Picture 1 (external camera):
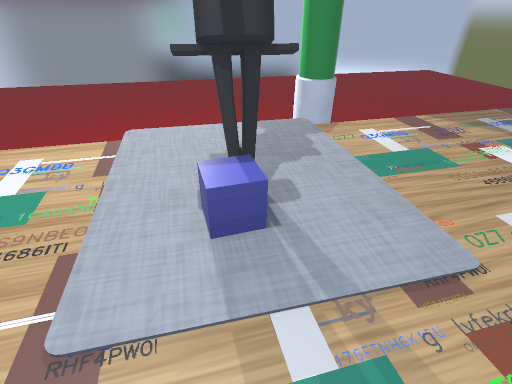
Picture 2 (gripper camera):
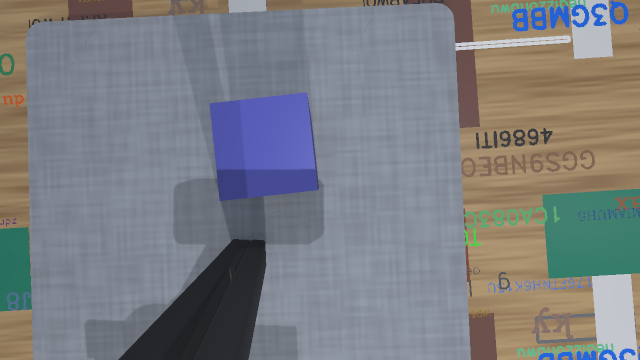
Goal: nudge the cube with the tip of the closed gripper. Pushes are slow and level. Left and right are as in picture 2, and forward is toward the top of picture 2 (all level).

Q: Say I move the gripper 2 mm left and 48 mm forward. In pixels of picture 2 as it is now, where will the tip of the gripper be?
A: [245, 173]

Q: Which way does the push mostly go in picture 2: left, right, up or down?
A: up

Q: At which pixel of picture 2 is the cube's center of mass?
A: [273, 152]

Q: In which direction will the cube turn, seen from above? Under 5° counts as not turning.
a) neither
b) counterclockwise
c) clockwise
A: c
